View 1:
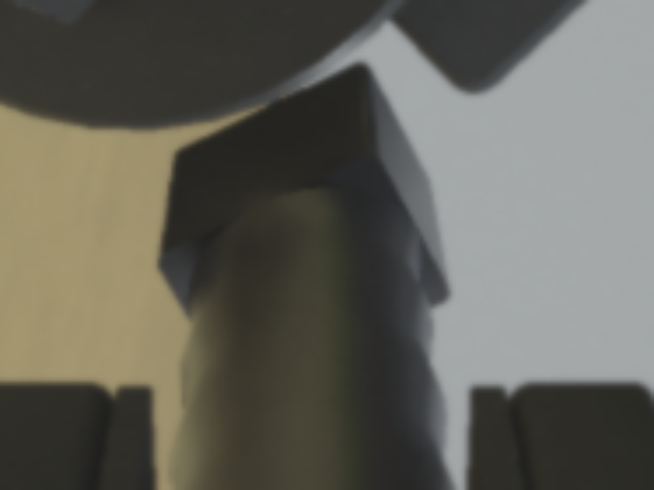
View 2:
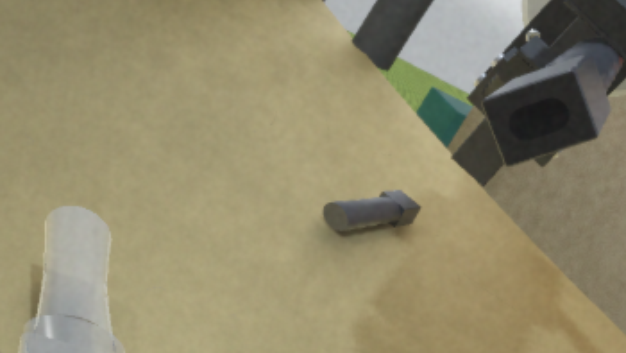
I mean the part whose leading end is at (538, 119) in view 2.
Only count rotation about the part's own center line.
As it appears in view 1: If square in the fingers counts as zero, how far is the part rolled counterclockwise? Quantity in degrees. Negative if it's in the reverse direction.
27.1

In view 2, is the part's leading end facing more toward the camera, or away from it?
Toward
